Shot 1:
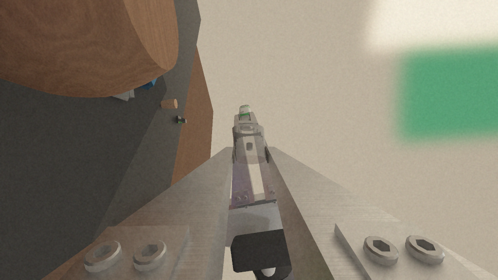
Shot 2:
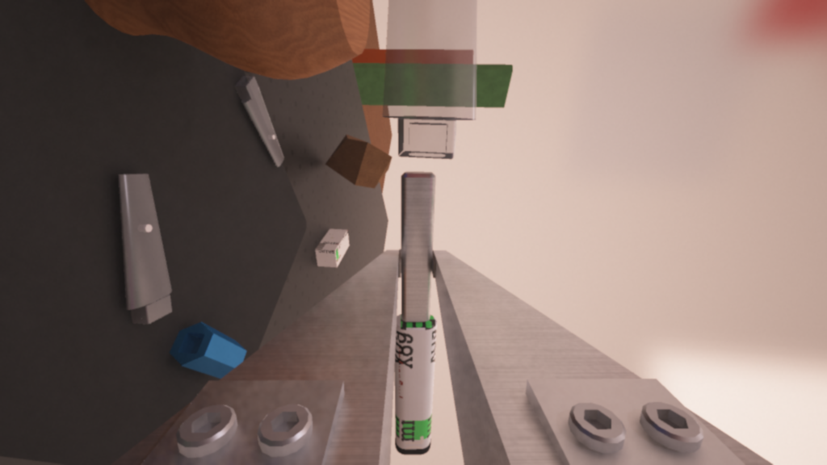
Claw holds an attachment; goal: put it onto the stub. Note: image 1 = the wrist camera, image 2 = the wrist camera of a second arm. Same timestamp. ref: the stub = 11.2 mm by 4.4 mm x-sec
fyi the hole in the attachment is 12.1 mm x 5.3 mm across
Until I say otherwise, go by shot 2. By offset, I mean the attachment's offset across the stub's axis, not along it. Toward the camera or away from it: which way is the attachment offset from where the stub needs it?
Away

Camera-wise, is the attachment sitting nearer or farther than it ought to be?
farther

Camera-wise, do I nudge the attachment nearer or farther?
nearer

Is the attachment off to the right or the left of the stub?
It's off to the right.

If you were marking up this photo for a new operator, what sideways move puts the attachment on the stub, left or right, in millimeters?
Left, 3 mm

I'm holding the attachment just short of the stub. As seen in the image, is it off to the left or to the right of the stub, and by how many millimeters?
To the right, 3 mm
